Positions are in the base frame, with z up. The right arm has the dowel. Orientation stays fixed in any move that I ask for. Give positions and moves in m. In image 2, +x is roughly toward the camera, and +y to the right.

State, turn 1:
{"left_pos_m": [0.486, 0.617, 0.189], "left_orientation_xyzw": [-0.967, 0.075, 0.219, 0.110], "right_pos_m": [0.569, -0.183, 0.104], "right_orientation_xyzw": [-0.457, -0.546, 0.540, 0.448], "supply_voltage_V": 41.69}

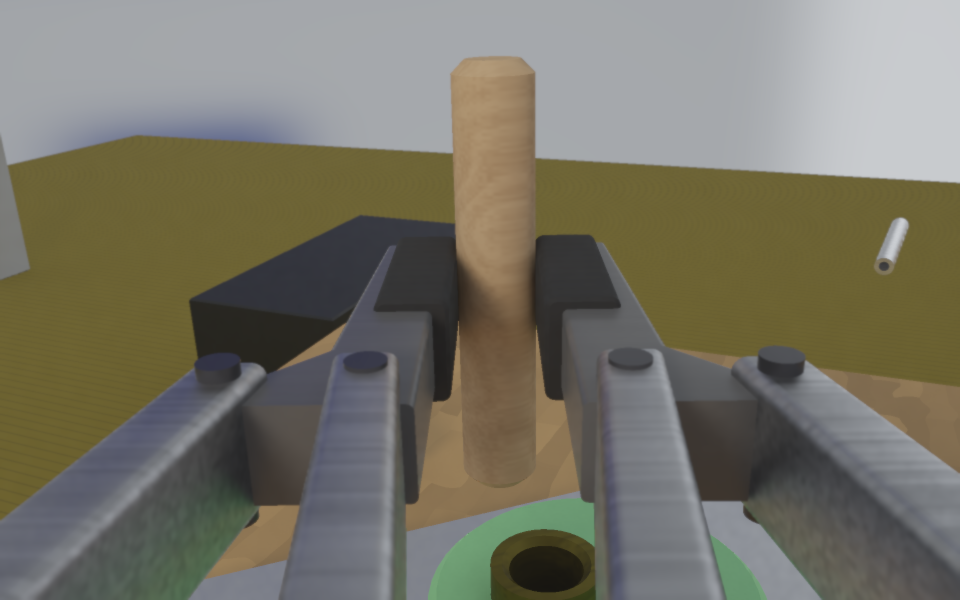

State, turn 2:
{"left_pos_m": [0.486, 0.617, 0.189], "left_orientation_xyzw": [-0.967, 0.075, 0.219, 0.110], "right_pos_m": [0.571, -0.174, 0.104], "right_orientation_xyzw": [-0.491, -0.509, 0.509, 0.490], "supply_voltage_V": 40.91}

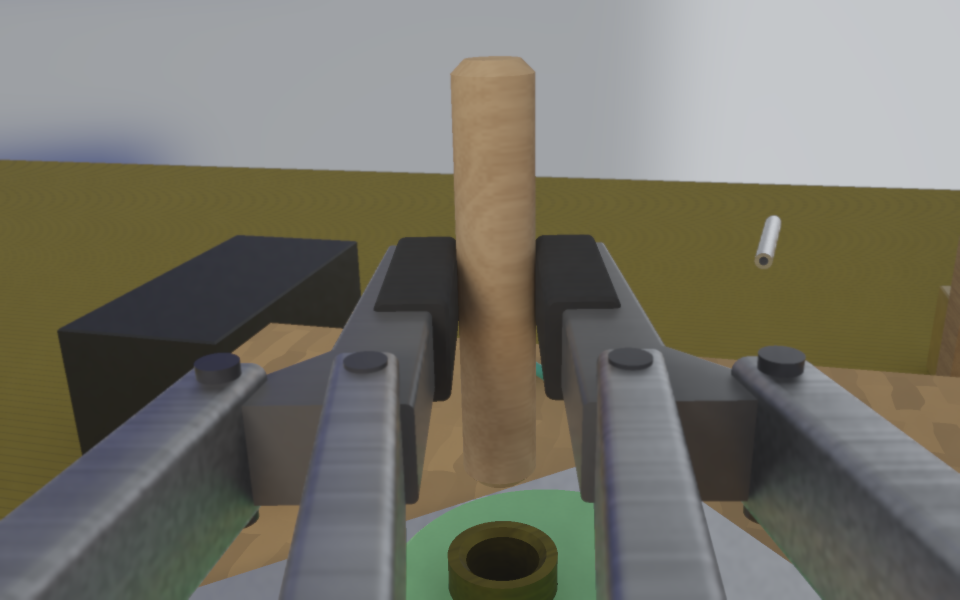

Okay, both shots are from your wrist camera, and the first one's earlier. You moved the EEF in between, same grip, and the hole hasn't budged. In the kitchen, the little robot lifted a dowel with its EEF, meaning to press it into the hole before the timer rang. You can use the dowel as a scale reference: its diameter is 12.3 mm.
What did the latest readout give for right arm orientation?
[-0.491, -0.509, 0.509, 0.490]
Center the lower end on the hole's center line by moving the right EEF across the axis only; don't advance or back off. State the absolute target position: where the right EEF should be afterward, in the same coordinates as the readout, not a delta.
[0.571, -0.174, 0.104]
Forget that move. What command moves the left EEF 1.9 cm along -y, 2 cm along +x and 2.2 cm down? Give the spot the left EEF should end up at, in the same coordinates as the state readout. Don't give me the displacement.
[0.506, 0.598, 0.167]
